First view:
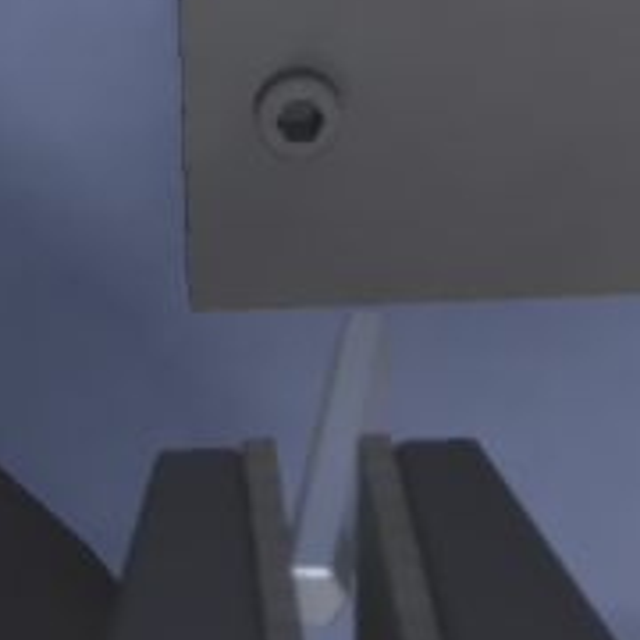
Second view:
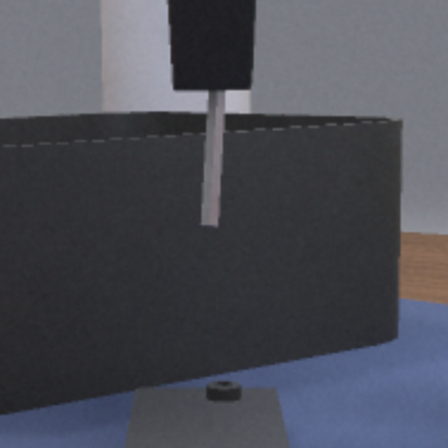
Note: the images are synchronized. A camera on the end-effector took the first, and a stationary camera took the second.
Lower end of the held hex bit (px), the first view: (366, 334)
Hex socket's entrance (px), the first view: (300, 121)
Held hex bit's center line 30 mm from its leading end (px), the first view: (320, 554)
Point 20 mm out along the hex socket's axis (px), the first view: (323, 219)
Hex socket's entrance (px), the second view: (223, 383)
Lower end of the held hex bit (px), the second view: (209, 227)
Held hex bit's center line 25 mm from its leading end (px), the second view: (216, 105)
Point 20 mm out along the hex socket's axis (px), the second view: (223, 289)
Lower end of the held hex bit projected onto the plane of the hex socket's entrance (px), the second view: (210, 385)
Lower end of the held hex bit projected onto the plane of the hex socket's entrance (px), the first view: (320, 152)
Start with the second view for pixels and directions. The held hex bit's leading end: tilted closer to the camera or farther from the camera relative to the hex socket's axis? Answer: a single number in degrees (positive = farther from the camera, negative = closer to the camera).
-12
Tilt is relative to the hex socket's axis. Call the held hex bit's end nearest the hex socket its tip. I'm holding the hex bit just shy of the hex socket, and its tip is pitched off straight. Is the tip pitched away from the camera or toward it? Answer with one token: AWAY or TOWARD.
TOWARD
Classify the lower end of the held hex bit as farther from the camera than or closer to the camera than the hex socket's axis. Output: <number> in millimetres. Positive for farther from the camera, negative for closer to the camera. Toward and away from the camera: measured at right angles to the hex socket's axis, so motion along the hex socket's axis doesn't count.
-1.7
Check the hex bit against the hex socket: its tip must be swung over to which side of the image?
Right
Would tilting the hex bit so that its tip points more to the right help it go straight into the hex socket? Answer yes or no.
yes
